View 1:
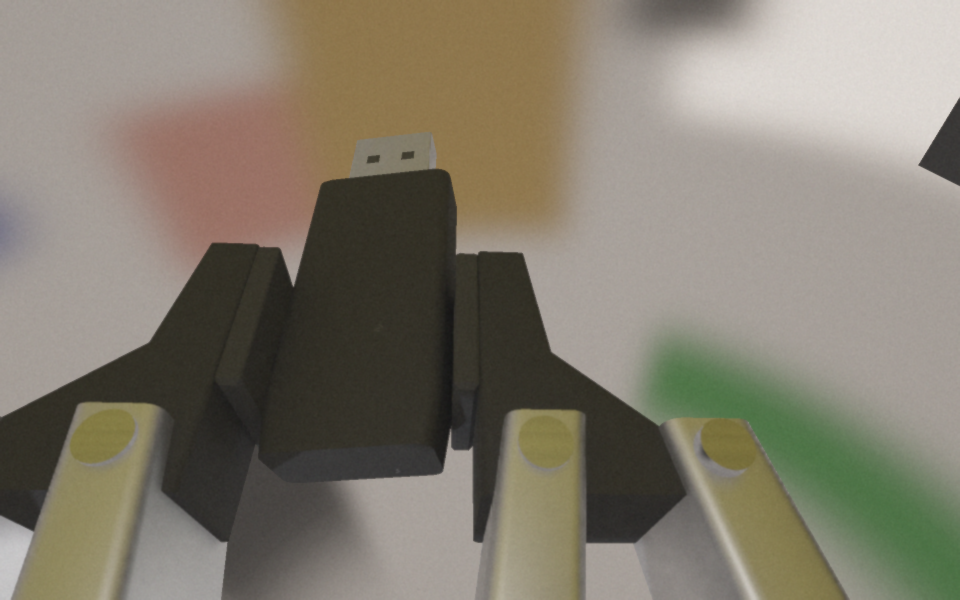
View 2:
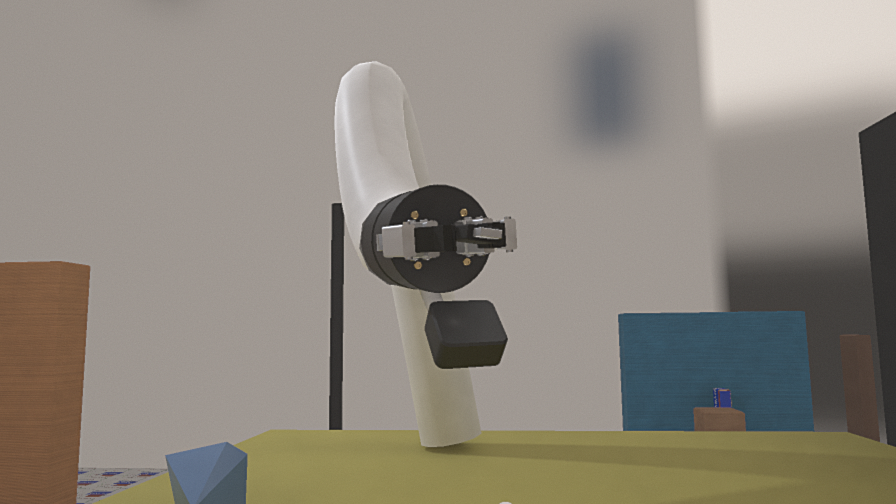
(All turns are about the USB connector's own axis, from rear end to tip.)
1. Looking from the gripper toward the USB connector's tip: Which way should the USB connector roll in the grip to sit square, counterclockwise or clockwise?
Clockwise

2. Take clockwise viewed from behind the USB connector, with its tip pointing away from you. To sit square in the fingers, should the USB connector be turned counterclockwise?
No

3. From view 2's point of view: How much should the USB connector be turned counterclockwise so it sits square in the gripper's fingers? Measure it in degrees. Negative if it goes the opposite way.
+10.5

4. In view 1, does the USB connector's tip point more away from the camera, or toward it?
Away
